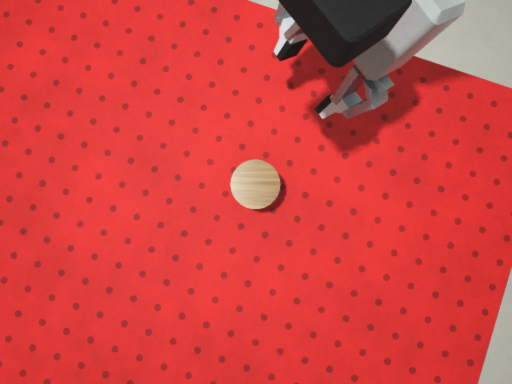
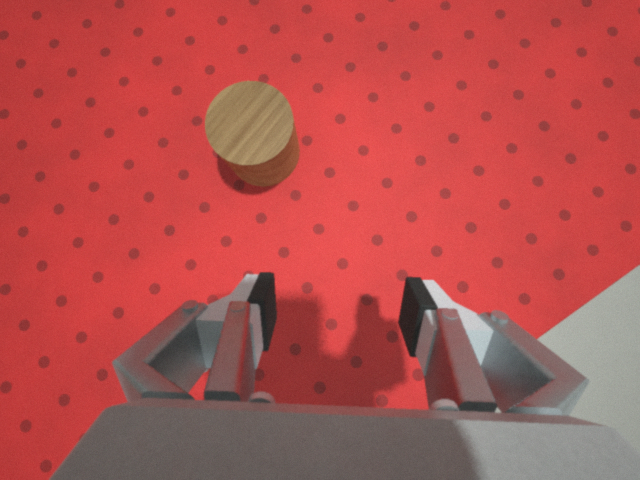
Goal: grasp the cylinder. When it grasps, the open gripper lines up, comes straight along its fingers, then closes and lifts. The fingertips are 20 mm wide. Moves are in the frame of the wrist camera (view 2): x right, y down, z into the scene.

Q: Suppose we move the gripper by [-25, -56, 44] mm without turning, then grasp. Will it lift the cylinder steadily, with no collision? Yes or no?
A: No

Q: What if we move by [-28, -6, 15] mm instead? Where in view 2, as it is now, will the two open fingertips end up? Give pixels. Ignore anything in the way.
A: [220, 277] and [329, 280]

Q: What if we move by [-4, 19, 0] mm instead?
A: [267, 342] and [392, 347]

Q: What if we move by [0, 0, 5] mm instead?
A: [278, 293] and [397, 297]
